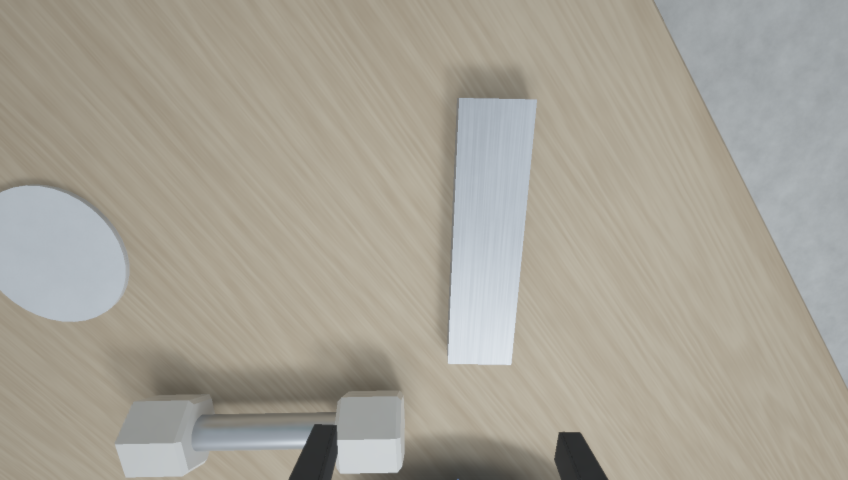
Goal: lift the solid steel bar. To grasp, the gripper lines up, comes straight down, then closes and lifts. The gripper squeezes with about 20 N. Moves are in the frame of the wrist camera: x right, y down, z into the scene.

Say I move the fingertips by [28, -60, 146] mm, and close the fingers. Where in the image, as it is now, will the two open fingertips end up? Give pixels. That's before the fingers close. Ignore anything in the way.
[428, 238] and [529, 242]

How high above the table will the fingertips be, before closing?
9 mm

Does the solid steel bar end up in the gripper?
Yes.
